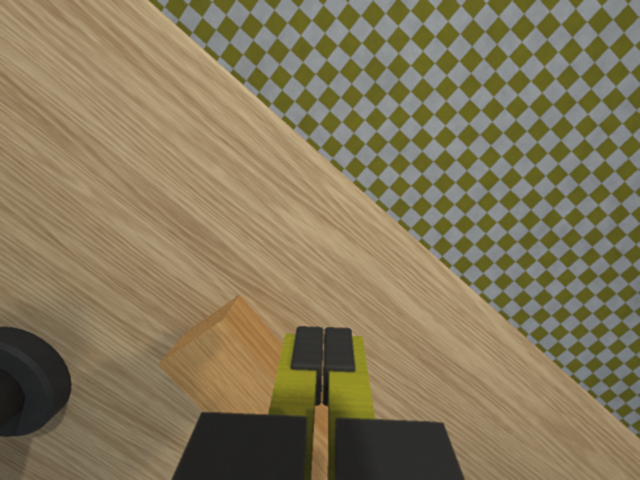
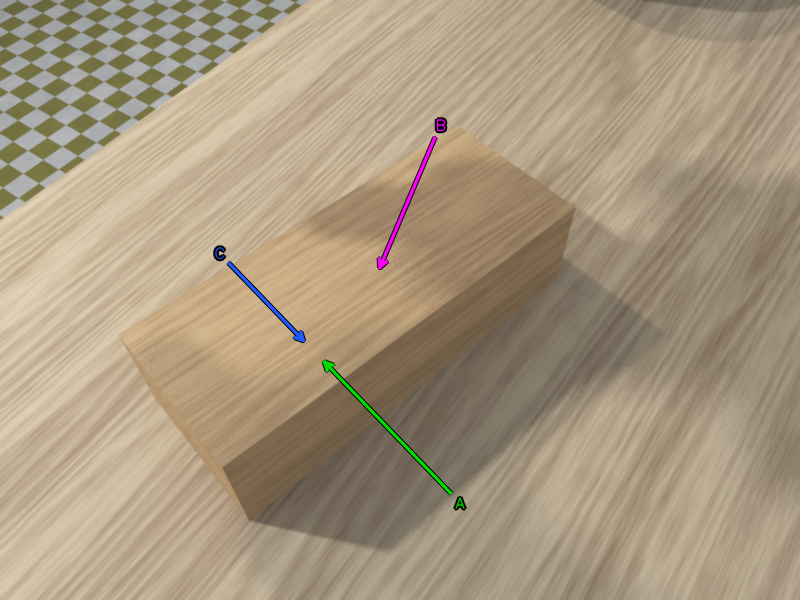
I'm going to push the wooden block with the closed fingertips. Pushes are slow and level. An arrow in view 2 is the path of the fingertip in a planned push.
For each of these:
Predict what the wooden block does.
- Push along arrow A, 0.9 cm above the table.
It slides, and turns clockwise by about 25° (seen from above).
